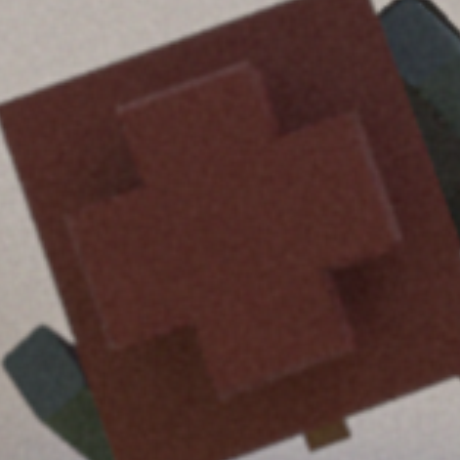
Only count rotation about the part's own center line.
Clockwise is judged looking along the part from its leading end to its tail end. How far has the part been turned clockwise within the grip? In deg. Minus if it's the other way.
22
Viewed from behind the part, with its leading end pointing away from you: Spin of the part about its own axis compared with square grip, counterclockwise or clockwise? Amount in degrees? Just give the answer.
Counterclockwise, 22 deg
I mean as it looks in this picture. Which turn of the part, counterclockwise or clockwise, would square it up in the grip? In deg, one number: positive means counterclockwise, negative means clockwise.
22
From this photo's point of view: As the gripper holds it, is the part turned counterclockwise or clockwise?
Clockwise
